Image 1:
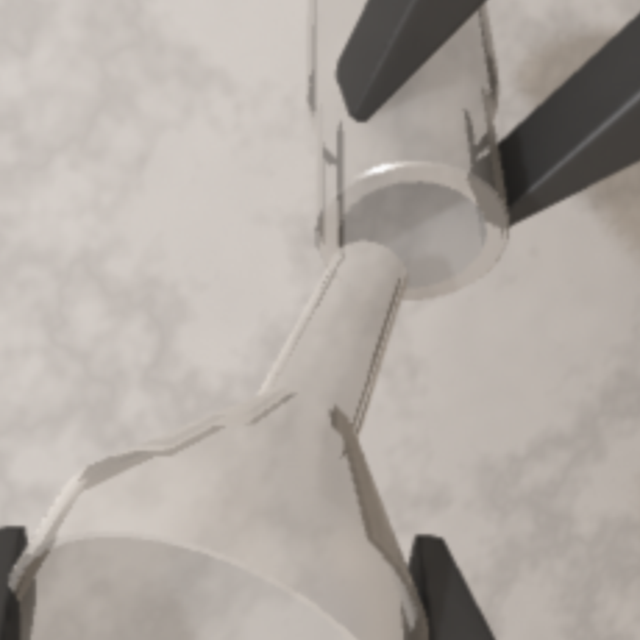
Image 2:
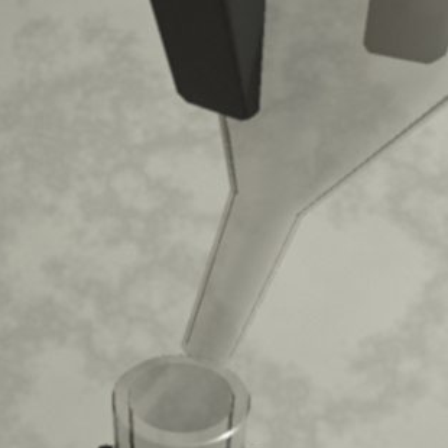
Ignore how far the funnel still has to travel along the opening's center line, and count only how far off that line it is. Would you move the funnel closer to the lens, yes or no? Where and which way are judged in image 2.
Yes

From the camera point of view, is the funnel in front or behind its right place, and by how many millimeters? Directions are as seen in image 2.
Behind, 3.9 mm

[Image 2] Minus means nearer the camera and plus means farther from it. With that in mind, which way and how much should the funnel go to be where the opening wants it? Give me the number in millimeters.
-3.9 mm

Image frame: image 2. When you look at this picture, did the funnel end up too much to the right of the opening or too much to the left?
right

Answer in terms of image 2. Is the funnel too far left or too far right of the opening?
right

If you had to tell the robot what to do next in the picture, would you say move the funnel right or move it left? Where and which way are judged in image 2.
I'd say move it left.

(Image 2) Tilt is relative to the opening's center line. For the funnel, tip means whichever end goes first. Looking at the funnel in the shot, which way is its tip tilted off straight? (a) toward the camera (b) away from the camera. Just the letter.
a

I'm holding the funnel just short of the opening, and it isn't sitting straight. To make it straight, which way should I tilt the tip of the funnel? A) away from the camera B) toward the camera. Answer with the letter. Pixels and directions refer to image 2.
A

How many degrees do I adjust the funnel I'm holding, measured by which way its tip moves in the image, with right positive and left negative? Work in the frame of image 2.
16°
